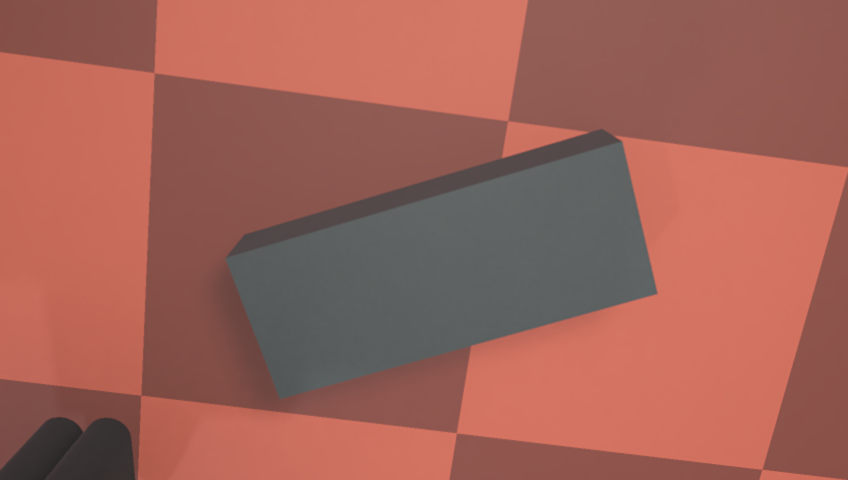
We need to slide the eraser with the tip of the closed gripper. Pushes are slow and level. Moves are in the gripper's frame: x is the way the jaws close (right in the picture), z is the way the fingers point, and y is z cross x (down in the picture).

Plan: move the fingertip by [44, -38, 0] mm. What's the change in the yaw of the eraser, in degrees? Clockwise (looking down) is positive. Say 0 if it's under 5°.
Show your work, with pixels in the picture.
The push goes from [94, 479] to [368, 258].
In the picture, it goes mostly right.
The center of mass is at [442, 262].
The push's line passes above the center of mass.
Pushing right, above the center of mass, turns it clockwise.
Answer: 20
